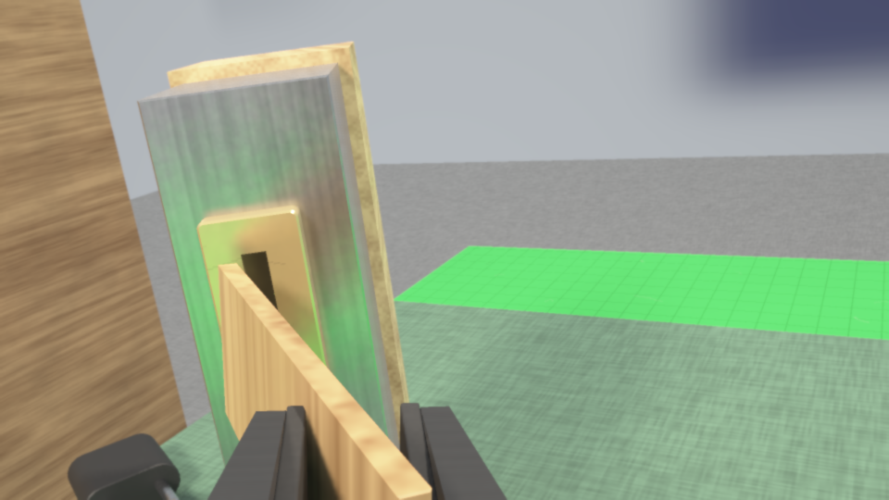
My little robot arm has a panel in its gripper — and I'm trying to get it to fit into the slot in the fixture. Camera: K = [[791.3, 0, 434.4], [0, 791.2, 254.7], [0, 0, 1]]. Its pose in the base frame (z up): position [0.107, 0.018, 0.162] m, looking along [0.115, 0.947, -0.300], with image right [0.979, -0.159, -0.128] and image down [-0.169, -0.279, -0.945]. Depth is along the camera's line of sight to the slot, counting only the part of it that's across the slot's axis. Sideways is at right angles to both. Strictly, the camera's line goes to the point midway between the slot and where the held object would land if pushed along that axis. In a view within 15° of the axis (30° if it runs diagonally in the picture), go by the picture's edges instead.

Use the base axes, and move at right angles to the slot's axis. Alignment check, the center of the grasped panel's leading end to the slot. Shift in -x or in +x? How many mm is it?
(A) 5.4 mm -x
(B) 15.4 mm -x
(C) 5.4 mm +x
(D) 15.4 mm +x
C
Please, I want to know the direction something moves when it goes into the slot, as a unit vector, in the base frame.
[0.09, 1.00, 0.00]
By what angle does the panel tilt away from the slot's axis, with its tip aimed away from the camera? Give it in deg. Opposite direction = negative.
11
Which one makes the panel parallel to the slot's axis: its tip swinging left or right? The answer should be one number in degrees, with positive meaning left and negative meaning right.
-18
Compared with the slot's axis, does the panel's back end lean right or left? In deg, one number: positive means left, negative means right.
-18
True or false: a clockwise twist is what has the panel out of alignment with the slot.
True
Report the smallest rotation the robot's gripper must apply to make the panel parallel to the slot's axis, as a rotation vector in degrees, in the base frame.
[0, 0, -21]
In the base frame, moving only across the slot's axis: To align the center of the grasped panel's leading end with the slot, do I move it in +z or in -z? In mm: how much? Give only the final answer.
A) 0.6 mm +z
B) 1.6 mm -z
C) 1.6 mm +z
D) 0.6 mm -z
B
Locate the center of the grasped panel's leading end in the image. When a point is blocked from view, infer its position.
(230, 339)
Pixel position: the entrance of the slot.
(268, 325)
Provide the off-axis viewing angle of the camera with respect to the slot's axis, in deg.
23 deg
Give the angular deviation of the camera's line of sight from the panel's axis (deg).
22 deg
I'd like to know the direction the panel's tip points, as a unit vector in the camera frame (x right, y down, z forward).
[-0.42, -0.22, 0.88]
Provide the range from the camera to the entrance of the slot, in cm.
15.4 cm
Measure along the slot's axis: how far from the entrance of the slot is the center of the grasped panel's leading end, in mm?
8.1 mm
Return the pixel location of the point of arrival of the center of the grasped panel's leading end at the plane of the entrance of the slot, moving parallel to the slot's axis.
(238, 322)
